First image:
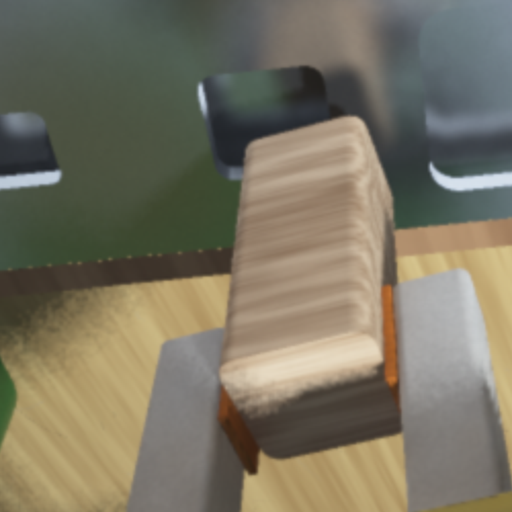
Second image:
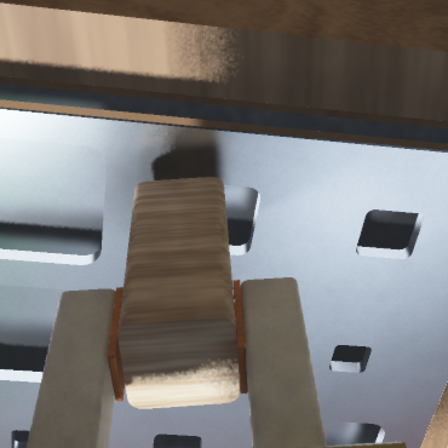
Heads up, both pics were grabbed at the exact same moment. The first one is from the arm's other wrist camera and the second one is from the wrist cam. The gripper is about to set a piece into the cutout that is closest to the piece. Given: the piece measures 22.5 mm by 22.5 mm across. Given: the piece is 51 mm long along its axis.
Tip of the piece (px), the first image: (320, 175)
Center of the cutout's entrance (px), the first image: (268, 124)
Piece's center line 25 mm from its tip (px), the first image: (318, 270)
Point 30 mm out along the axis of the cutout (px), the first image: (257, 222)
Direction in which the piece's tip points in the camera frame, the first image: [-0.03, -0.55, 0.83]
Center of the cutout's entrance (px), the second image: (213, 219)
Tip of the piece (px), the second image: (182, 216)
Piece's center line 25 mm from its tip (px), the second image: (181, 279)
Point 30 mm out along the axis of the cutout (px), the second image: (216, 297)
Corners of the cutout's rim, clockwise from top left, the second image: (174, 180), (262, 188), (249, 256), (166, 249)
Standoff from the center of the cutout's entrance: 0.0088 m
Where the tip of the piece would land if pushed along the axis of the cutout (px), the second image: (182, 196)
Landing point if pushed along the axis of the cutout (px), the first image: (321, 149)

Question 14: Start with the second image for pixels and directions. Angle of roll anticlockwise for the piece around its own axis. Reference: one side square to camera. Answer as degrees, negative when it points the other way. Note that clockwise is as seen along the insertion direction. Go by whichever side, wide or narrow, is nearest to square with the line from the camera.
5

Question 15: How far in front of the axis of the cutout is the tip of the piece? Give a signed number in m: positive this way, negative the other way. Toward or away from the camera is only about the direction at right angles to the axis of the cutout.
0.0079

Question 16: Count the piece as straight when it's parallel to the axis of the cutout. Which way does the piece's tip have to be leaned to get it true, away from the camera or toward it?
Toward

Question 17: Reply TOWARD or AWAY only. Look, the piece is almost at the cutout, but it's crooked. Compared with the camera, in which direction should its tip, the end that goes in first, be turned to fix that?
TOWARD

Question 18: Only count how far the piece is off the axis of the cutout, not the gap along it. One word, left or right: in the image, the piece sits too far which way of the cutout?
left

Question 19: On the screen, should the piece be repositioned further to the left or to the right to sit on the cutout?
It should be repositioned further to the right.

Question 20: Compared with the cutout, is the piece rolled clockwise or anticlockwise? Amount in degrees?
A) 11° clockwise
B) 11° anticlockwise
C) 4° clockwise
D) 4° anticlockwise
B

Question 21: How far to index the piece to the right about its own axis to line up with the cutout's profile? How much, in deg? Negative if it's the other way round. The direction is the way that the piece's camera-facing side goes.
11

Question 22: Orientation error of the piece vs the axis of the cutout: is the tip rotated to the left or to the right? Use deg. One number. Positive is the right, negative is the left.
0
